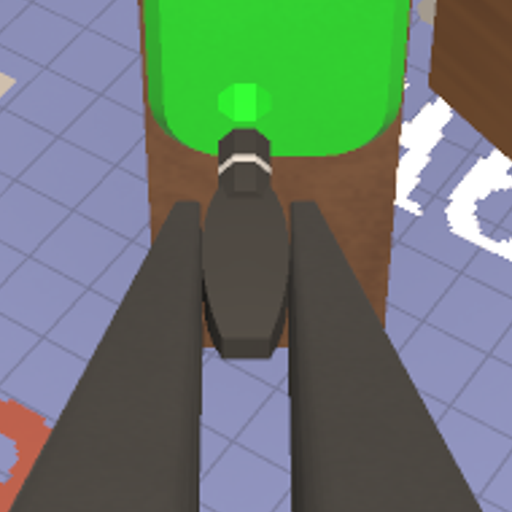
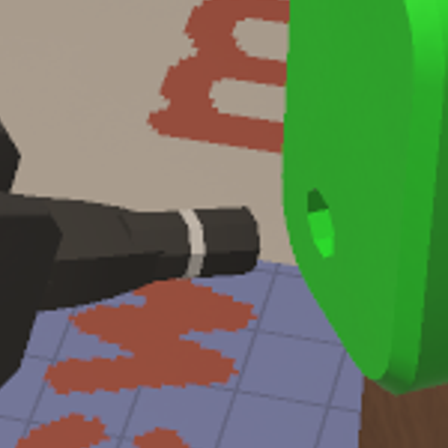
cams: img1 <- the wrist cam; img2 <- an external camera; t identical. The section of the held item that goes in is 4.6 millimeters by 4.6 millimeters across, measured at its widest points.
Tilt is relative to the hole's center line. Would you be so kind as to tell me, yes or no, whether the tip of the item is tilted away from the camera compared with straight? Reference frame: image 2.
Yes

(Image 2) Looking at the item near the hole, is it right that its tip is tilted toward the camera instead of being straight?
No

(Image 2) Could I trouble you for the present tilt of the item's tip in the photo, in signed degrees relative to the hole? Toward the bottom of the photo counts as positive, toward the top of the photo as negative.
+9°
